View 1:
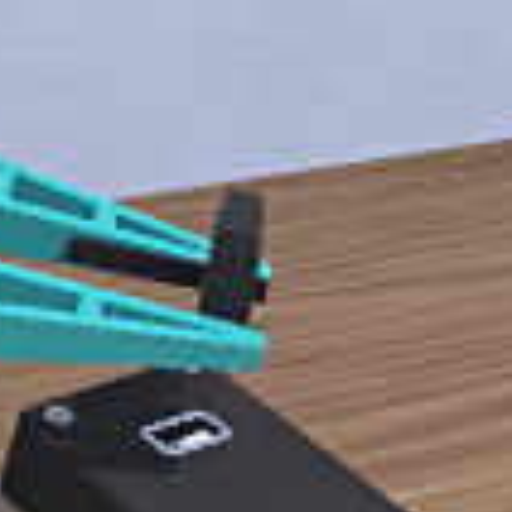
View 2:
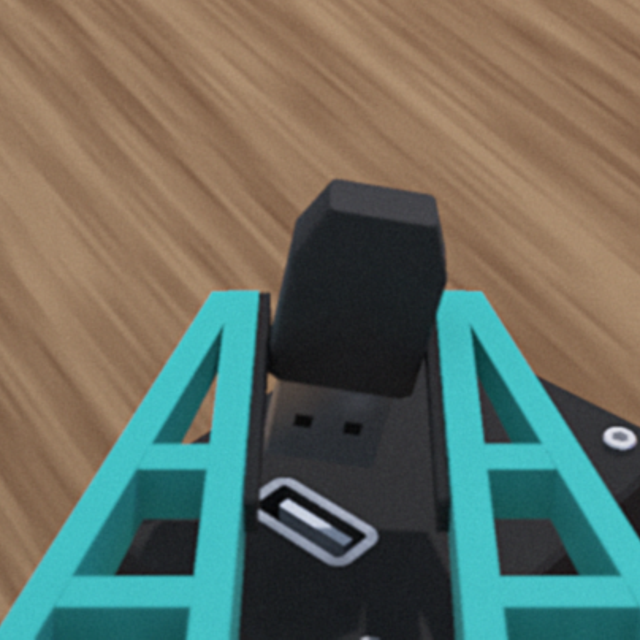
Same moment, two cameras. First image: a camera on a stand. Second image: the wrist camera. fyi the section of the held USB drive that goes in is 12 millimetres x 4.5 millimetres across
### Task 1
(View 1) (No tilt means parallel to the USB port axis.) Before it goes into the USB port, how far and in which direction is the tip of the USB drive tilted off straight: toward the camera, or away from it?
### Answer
9.3° away from the camera

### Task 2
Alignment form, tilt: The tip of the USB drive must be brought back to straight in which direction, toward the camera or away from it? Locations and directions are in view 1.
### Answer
The tip must be brought back 9.3° toward the camera.

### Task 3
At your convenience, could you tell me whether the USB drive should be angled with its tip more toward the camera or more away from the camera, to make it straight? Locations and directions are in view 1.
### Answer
Toward

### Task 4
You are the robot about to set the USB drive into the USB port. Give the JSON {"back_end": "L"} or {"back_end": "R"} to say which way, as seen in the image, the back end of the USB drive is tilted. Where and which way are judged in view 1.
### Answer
{"back_end": "L"}

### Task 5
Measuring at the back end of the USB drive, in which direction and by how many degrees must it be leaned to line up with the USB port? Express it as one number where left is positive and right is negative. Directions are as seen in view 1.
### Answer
-5.3°

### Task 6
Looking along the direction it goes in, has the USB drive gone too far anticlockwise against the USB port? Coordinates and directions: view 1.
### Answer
Yes

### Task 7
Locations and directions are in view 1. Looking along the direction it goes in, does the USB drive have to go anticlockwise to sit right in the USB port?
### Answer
No

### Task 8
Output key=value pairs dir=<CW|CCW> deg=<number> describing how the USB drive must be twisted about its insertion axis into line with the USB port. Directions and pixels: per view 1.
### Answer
dir=CW deg=40.5

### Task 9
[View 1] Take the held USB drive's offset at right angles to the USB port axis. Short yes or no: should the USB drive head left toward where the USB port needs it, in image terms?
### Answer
Yes

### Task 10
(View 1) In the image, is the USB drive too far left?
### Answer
No
